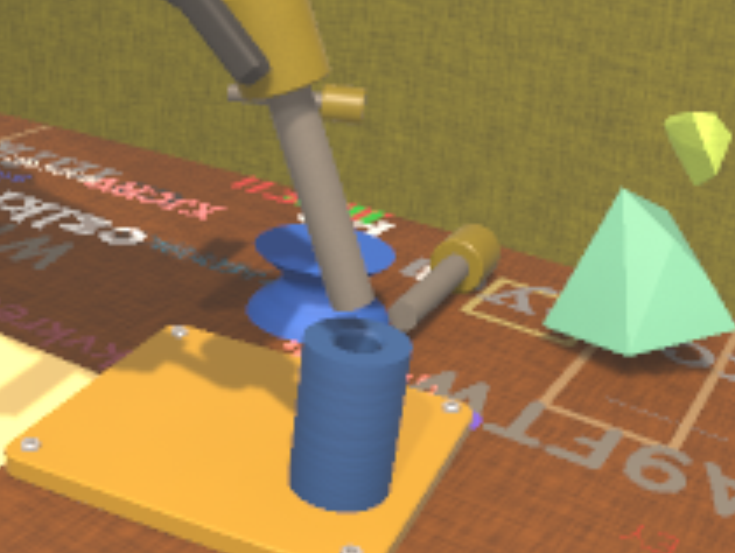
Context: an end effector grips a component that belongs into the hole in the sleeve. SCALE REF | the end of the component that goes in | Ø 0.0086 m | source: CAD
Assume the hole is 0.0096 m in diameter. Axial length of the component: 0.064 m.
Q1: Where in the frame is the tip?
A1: (352, 302)
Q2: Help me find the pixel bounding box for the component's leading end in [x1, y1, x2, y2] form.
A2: [331, 292, 373, 312]
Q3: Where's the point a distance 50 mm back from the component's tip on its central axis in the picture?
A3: (277, 57)
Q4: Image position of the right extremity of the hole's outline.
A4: (381, 343)
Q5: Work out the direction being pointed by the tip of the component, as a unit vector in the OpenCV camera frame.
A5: [0.32, 0.87, 0.37]
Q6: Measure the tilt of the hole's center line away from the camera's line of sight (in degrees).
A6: 65°
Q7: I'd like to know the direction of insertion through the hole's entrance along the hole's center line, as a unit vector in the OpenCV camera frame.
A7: [-0.04, 0.89, 0.46]
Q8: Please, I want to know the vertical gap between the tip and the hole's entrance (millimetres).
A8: 7.3 mm
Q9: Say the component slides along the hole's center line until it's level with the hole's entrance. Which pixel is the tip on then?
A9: (348, 335)
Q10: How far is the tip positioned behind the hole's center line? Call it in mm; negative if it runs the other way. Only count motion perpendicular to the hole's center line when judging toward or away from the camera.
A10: 1.6
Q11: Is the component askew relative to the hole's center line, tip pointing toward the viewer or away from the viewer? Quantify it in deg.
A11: 0°
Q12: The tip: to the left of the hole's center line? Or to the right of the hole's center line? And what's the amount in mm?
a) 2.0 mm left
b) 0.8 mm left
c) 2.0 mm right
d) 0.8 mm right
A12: a
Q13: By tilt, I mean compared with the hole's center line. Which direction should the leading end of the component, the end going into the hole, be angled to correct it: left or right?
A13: left
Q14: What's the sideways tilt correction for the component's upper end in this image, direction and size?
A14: Right, 22°
